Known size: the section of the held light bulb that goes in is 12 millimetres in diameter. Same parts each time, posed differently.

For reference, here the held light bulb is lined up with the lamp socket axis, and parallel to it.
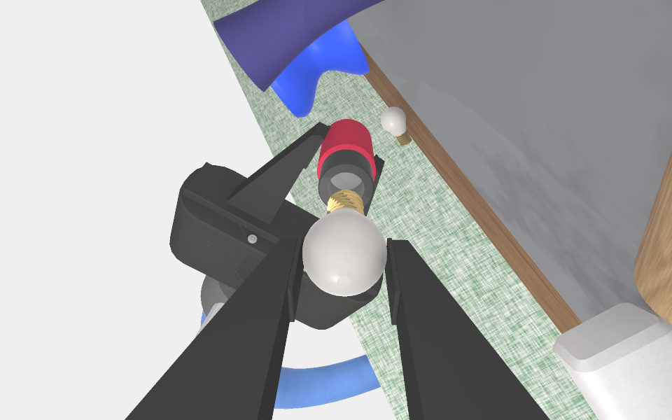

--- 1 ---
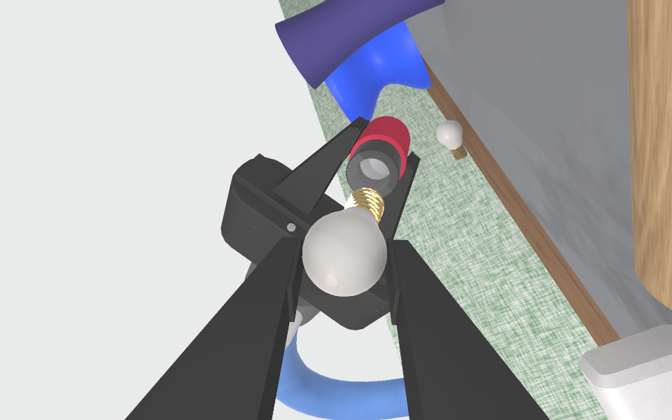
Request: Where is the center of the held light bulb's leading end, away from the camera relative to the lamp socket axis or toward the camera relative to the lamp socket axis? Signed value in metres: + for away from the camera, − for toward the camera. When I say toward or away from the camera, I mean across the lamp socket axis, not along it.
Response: 0.0013

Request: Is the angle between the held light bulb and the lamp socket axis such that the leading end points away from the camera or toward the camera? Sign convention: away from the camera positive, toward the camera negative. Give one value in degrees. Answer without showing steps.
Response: -7

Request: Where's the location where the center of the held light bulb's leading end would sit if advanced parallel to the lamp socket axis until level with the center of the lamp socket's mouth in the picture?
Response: (375, 180)

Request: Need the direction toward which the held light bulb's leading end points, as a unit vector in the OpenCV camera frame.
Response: [0.30, -0.53, 0.79]

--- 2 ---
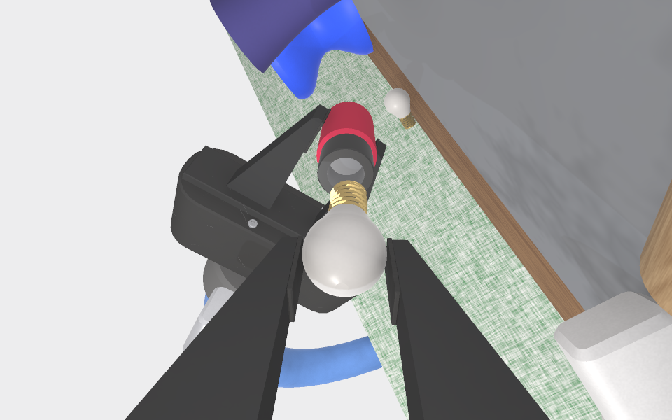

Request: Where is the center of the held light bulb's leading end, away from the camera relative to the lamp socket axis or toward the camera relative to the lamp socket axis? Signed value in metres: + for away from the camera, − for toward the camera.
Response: 0.0009

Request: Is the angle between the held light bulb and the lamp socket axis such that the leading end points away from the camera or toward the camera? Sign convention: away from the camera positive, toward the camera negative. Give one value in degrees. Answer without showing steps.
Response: -7

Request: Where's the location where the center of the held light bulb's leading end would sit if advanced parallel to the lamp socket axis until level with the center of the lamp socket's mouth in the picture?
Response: (349, 177)

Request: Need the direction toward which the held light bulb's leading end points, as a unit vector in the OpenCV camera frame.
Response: [0.07, -0.65, 0.76]

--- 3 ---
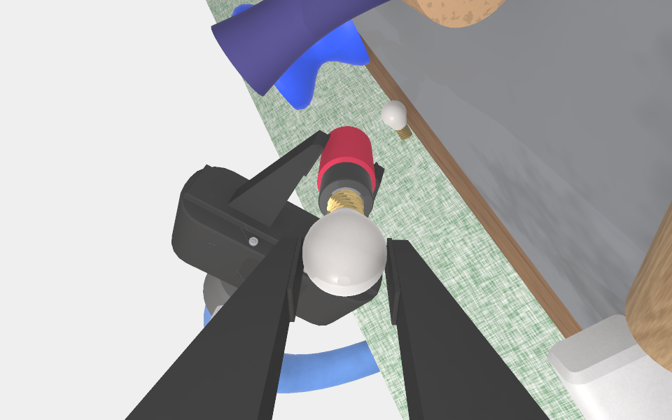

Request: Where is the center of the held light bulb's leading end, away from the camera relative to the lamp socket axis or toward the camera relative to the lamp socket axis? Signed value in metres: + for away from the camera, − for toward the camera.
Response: -0.0053

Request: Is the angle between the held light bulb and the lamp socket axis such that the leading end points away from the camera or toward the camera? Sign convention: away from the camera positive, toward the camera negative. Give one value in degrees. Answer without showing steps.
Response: 3

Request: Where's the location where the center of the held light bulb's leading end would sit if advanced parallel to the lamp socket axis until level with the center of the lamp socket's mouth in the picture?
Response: (345, 190)

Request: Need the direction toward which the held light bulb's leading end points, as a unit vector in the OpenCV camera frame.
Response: [0.03, -0.51, 0.86]
